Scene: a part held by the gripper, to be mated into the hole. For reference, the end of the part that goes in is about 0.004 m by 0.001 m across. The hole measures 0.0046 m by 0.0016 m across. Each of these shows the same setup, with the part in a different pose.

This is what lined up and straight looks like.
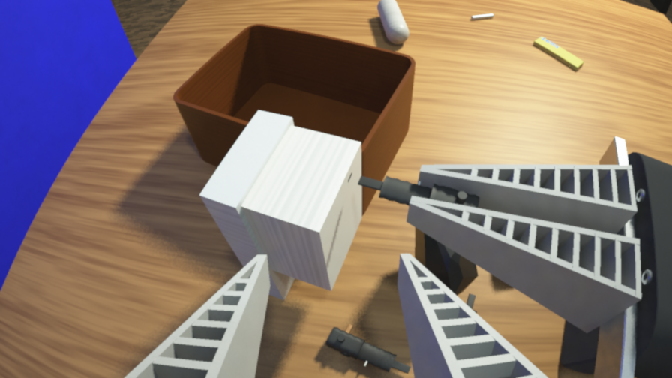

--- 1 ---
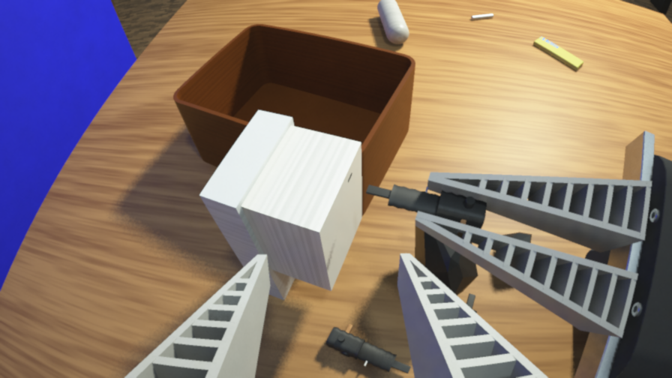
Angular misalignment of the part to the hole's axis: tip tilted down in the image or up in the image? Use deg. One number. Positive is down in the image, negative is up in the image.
2

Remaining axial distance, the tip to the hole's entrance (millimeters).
7 mm

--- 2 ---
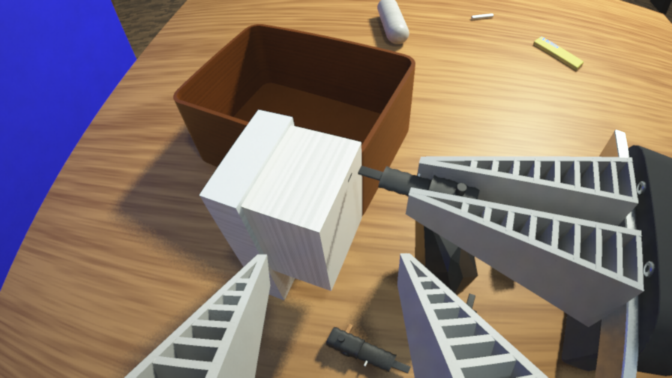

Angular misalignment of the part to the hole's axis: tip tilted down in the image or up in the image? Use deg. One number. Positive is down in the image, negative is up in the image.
-2

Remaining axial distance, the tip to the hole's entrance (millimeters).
3 mm
